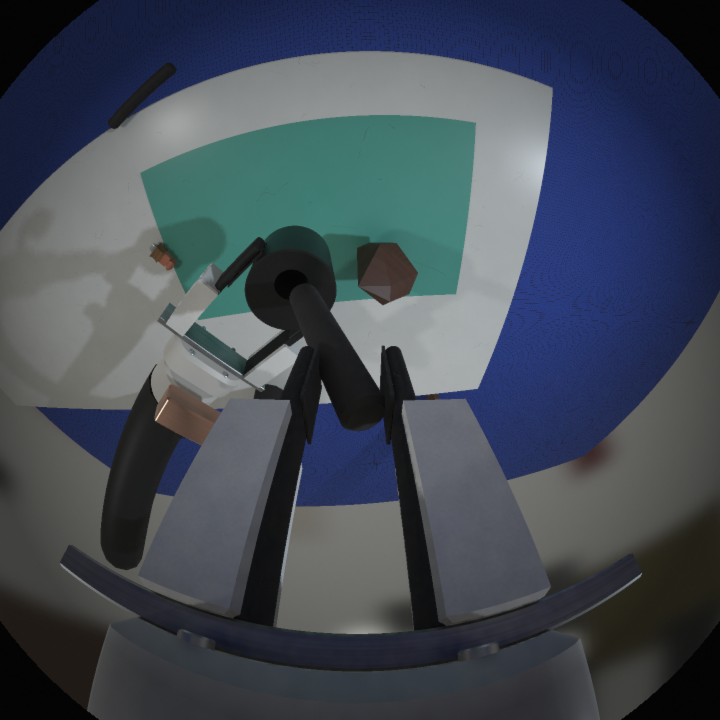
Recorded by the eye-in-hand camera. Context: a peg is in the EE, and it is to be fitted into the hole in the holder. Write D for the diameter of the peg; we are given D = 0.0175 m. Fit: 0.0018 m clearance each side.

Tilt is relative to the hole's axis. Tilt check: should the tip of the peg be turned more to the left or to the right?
right
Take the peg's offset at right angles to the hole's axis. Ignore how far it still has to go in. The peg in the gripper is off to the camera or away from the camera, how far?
Away from the camera, 4.3 mm.
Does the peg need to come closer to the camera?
Yes.
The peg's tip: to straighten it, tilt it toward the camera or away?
Toward, by 5°.
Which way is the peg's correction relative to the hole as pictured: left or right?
Left
